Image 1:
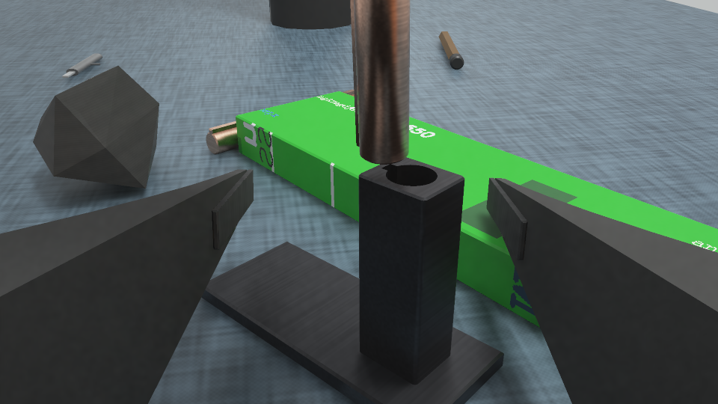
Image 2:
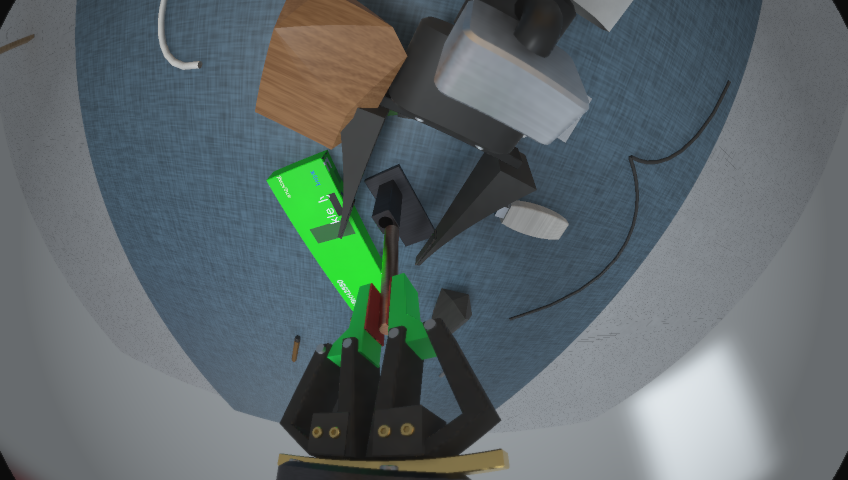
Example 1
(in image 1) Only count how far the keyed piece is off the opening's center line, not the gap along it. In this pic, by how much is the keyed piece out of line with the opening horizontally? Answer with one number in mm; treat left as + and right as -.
+5.3 mm
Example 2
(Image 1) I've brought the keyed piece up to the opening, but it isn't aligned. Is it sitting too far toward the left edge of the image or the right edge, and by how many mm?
The left edge, 5.3 mm
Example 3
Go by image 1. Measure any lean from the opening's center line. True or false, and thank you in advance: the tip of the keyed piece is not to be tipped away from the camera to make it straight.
True
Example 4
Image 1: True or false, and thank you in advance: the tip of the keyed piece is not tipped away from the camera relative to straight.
False
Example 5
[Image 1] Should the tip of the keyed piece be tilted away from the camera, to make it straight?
No
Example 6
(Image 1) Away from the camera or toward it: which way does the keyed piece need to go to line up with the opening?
toward
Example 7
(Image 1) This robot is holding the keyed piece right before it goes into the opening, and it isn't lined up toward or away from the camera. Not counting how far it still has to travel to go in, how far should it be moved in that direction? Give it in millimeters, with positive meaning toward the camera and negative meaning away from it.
+1.5 mm
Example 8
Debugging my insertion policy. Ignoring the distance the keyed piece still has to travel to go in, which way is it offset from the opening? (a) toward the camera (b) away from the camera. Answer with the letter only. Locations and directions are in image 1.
b
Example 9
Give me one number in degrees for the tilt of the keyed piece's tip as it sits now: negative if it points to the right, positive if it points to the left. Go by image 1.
-2°
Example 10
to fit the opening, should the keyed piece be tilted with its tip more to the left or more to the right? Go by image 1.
left
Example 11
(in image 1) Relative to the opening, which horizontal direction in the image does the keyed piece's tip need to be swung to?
Left
